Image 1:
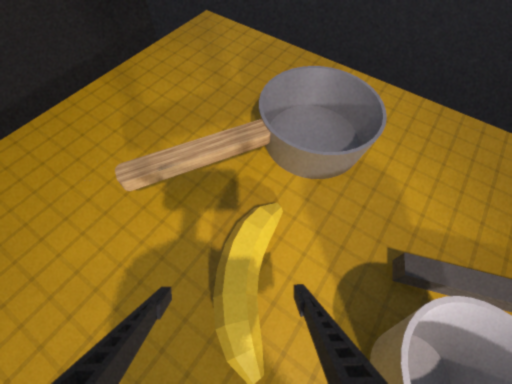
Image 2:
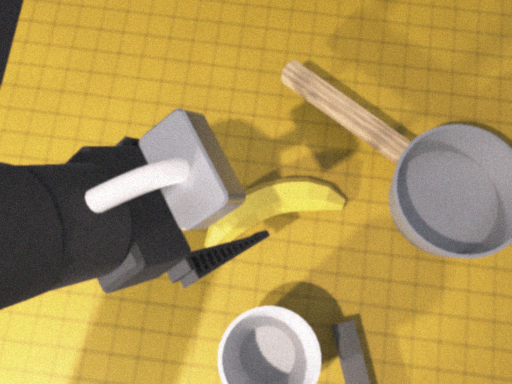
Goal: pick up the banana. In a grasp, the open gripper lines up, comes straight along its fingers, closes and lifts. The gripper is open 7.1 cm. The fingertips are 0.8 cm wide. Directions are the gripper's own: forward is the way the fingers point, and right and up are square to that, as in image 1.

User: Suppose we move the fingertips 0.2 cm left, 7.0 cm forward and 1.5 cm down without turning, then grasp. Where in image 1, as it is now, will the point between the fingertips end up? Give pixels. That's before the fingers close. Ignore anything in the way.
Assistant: [236, 271]

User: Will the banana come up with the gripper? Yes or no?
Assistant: Yes

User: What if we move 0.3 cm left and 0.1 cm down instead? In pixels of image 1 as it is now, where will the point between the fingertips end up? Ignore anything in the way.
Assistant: [227, 294]

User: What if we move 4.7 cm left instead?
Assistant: [152, 293]

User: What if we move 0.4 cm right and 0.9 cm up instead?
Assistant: [240, 276]

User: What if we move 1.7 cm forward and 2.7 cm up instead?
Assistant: [234, 239]

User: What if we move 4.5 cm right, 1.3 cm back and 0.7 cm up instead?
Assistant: [314, 290]

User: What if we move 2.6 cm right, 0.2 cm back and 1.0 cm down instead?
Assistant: [278, 309]

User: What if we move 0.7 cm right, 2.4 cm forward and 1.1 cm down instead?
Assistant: [245, 291]

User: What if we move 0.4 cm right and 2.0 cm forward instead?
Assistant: [241, 278]
